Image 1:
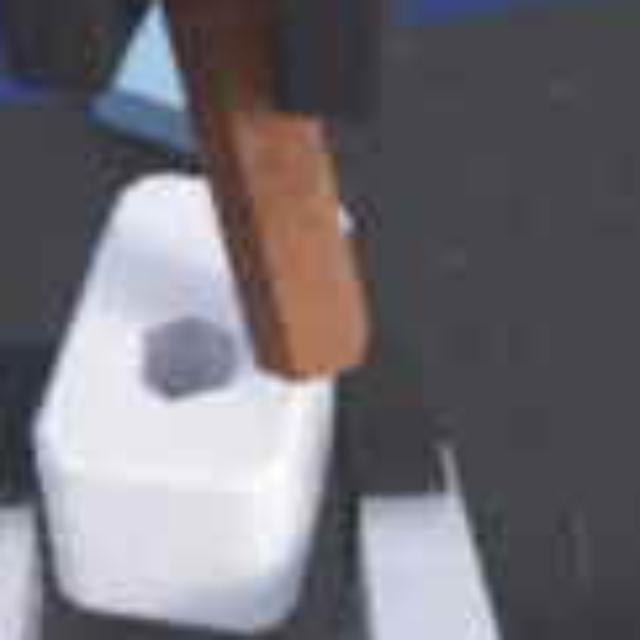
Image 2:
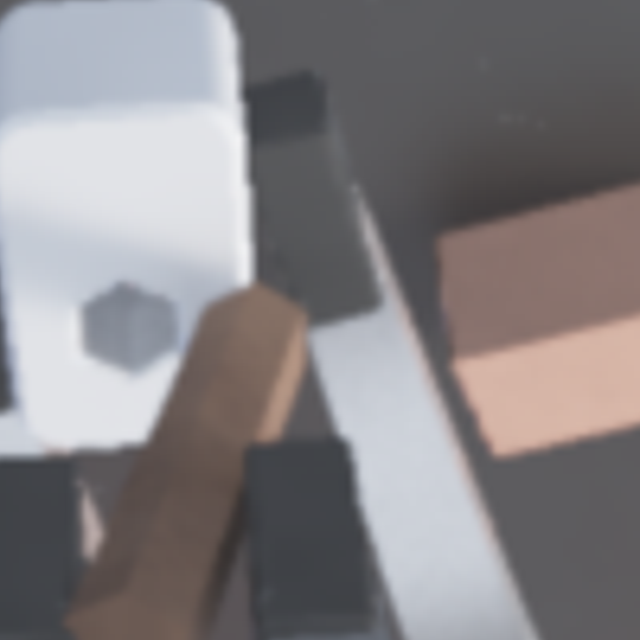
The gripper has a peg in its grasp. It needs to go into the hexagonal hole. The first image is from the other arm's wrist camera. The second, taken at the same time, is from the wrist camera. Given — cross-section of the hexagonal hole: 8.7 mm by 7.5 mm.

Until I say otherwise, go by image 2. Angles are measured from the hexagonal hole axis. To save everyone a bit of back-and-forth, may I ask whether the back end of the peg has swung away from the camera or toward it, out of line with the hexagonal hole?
Toward
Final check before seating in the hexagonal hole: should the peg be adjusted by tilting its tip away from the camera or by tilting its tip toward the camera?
It should be adjusted by tilting its tip 11° toward the camera.
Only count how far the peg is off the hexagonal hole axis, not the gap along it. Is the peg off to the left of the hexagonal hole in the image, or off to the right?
It's off to the right.
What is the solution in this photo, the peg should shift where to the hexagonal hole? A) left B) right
A
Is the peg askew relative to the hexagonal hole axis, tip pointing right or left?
right
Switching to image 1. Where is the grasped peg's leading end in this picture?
[312, 350]
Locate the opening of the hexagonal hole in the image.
[183, 354]
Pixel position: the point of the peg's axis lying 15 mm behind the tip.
[265, 165]
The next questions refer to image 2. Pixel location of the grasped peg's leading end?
[254, 332]
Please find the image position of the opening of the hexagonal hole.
[127, 331]
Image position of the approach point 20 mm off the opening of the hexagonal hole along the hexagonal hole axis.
[131, 514]
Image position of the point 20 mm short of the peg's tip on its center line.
[200, 470]
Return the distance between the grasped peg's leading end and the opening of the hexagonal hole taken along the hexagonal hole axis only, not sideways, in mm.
2
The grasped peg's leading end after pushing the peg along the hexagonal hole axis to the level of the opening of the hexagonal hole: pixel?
[253, 319]
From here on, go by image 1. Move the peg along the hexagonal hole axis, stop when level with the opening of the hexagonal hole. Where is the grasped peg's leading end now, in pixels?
[313, 366]
